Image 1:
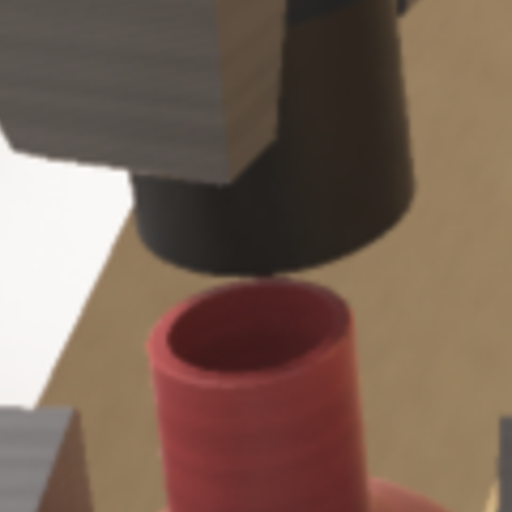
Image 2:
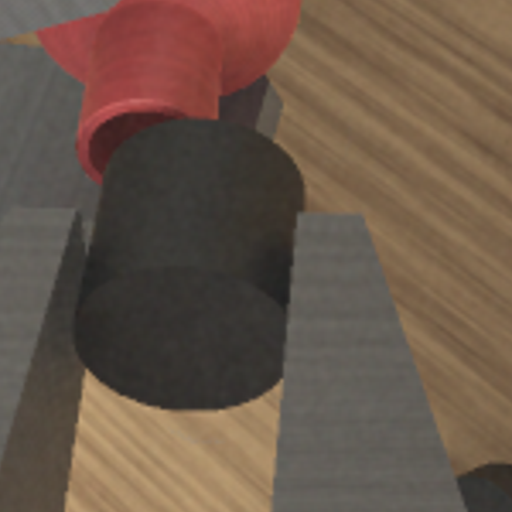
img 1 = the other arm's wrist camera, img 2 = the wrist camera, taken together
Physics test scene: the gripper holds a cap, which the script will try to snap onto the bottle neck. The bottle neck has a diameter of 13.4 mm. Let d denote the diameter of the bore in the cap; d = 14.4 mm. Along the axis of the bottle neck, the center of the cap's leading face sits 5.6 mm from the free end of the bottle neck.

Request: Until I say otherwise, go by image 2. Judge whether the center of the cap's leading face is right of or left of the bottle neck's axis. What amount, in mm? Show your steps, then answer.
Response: Leading end at (204, 189), bottle neck at (145, 152)
Gap along the axis ≈ 5.6 mm
Pushed straight on, it lands at (208, 144)
Its miss has a component of 61.9 px right
Scale that way ≈ 10.45 px/mm
Offset = 61.9 / 10.45 = 5.9 mm
Answer: right, 5.9 mm
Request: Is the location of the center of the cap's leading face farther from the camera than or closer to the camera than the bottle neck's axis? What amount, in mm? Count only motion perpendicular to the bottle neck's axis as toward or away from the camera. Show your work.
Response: Image 2: leading end at (204, 189), bottle neck at (145, 152)
Image 1: leading end at (277, 205), bottle neck at (251, 326)
Let g be the gap along the axis, d the offset away from image 2's camera, and s the offset to the right in image 2
s ≈ 5.9 mm
In image 2 it looks 2.8 mm out along the axis: 0.72 g + 0.69 d - 0.02 s = 2.8
In image 1 it looks 7.6 mm out along the axis: 0.87 g - 0.32 d + 0.38 s = 7.6
Solving: g = 5.6 mm, d = -1.6 mm
Answer: closer, 1.6 mm
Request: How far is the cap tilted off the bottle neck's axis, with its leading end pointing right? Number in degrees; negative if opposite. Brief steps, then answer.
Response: Leading end at (204, 189)
10 mm back along its center line: (193, 276)
If it were straight, that would be at (198, 276)
The difference has a component of 4.9 px left
At about 11.42 px/mm, that's 4.9 / 11.42 = 0.4 mm
Its back end leans asin(0.4 / 10) = 2° that way, so its leading end points right
Answer: +2
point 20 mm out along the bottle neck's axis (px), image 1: (220, 41)
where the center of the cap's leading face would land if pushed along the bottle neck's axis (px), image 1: (284, 279)
